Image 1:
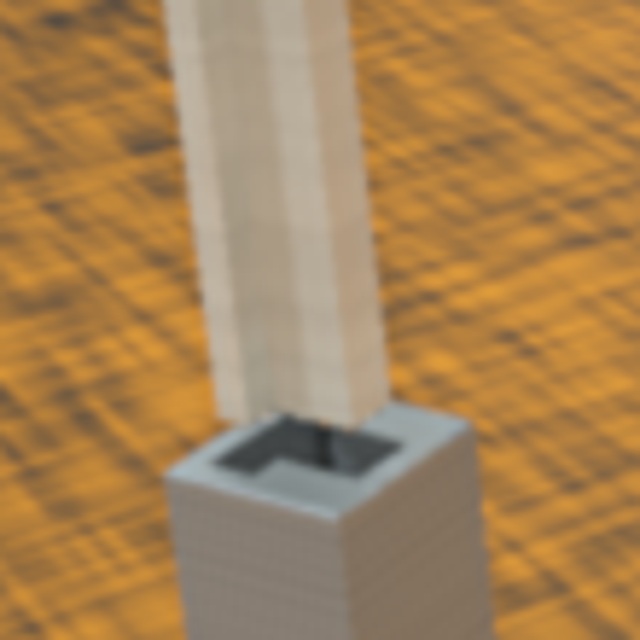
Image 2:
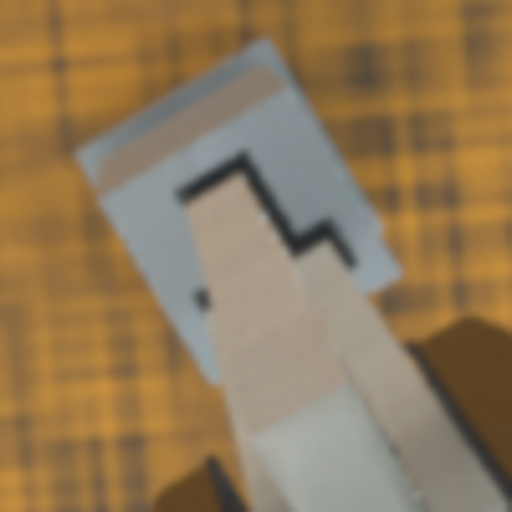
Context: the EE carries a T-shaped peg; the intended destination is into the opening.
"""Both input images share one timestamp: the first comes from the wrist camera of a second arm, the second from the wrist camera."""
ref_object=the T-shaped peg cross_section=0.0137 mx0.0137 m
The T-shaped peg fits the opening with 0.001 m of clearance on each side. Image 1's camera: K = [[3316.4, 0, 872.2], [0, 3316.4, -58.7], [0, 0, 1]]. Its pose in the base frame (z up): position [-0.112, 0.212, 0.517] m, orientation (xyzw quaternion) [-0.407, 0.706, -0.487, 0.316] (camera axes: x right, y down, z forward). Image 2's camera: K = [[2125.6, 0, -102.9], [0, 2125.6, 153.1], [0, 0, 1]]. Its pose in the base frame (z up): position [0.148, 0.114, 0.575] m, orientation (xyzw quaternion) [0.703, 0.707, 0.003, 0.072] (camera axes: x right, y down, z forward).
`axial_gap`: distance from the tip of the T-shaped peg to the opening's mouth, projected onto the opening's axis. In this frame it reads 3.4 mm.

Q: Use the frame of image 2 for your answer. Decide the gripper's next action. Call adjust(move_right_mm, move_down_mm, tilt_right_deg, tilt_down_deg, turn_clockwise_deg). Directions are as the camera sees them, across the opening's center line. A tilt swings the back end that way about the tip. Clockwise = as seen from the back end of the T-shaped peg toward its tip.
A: adjust(0.4, -0.6, 0, 0, 0)
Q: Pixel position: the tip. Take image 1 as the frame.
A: (318, 410)
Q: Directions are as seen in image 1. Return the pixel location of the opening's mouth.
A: (320, 444)
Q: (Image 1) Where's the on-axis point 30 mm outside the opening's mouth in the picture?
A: (288, 166)
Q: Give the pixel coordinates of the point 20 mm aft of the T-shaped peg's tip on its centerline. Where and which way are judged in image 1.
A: (296, 225)
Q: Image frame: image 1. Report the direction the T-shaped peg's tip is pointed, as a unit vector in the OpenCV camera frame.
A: [0.05, 0.94, 0.32]
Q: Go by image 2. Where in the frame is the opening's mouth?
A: (250, 237)
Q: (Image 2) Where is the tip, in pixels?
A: (248, 249)
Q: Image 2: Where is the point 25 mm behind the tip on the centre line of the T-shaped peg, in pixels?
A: (268, 294)
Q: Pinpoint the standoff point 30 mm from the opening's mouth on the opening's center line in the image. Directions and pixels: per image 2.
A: (273, 288)
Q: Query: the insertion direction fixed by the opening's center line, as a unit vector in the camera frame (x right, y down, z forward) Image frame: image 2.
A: [0.10, -0.11, 0.99]
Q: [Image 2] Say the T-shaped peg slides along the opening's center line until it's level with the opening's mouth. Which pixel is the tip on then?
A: (246, 244)
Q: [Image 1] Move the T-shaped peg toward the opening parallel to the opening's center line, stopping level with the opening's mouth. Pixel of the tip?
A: (321, 441)
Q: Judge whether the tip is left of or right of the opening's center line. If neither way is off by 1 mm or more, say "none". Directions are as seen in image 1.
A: none
